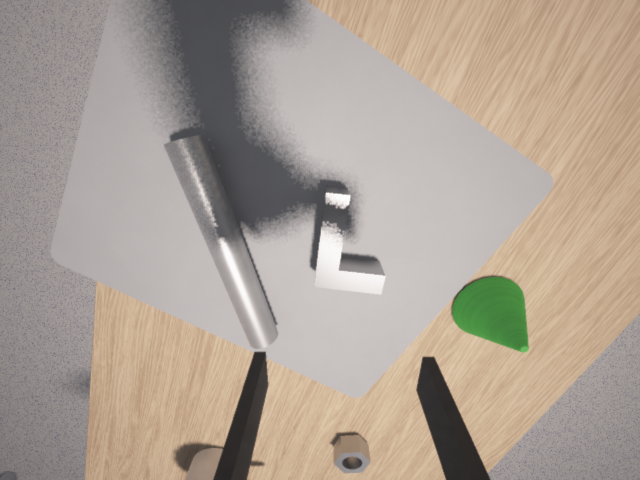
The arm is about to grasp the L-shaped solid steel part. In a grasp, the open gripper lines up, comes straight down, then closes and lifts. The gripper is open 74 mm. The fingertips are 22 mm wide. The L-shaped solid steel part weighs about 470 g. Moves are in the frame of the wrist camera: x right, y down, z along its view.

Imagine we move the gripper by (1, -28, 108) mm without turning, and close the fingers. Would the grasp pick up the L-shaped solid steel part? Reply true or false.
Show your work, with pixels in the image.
Open fingertips: (291, 279) and (376, 281)
Their height above the table: 20 mm
Way in: a finger hits the L-shaped solid steel part at (377, 293).
Answer: false

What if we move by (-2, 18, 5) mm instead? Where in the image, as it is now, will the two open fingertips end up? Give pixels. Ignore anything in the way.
(266, 396) and (411, 401)

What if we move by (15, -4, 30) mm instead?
(301, 337) and (425, 341)

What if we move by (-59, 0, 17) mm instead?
(166, 353) and (299, 357)

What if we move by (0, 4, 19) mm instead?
(274, 359) and (406, 363)
